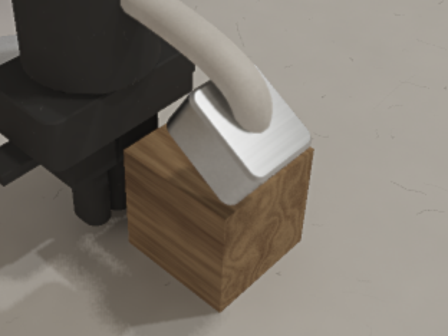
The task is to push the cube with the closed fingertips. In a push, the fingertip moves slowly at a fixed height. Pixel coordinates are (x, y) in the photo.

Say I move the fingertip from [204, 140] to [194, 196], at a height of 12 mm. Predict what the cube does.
It slides along with almost no turn.
